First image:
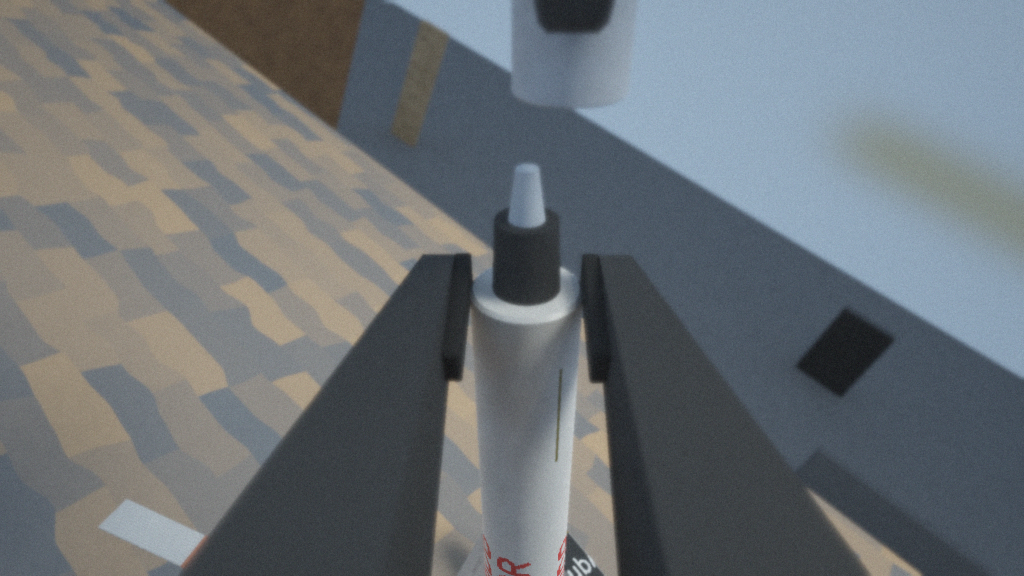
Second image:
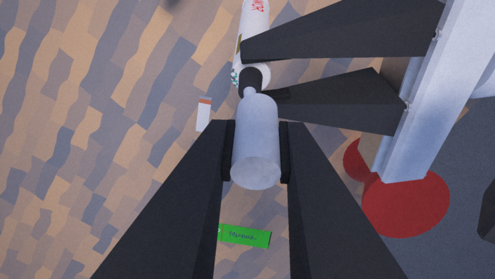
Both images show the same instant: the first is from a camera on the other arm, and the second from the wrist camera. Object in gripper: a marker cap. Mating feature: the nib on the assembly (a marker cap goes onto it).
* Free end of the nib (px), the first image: x=527, y=168
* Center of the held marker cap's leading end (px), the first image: x=569, y=92
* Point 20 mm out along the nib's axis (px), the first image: x=528, y=9
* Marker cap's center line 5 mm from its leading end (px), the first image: x=571, y=49
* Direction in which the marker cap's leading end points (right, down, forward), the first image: [0.01, 0.83, 0.55]
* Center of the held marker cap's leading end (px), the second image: x=257, y=109
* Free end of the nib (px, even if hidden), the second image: x=248, y=103
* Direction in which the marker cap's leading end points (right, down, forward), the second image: [0.05, -0.68, 0.73]
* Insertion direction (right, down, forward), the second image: [0.05, -0.68, 0.73]
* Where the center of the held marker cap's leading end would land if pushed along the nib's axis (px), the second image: x=257, y=92
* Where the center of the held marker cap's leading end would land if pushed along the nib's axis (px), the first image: x=565, y=178
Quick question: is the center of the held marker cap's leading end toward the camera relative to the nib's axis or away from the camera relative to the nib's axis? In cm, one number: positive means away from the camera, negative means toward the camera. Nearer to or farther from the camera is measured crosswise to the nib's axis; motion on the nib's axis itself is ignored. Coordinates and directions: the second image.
-0.5
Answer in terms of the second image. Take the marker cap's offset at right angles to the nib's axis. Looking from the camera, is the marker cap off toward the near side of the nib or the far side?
Near side
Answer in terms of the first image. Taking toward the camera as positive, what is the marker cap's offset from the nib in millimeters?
4 mm
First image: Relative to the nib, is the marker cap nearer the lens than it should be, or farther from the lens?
Nearer
